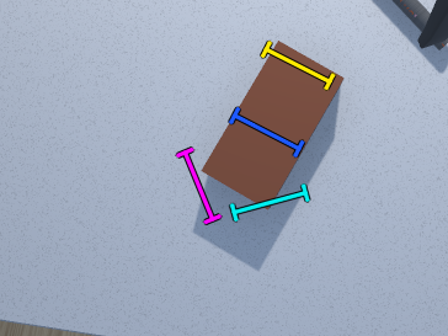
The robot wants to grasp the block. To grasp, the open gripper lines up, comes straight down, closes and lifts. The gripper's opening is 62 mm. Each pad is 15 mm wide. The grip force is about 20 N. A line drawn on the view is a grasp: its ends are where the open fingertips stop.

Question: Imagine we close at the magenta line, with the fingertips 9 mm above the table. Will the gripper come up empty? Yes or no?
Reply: Yes
